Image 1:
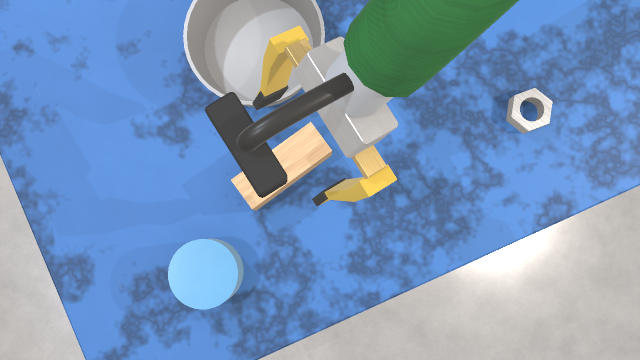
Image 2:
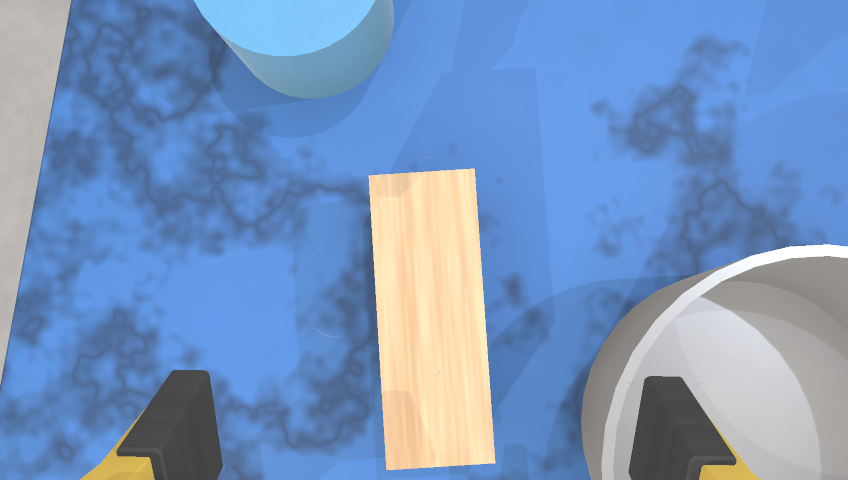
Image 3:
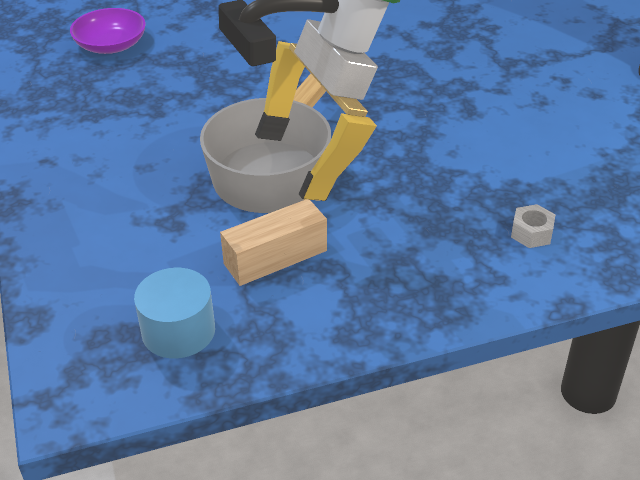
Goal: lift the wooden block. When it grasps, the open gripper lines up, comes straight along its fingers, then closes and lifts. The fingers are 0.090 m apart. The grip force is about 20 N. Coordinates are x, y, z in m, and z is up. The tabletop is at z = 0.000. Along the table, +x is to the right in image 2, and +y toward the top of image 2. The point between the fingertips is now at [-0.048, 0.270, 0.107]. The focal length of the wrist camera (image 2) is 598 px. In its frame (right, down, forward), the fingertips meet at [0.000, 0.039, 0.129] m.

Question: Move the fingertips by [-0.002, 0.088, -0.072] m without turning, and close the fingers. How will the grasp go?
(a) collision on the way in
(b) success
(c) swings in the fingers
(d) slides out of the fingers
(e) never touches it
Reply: e
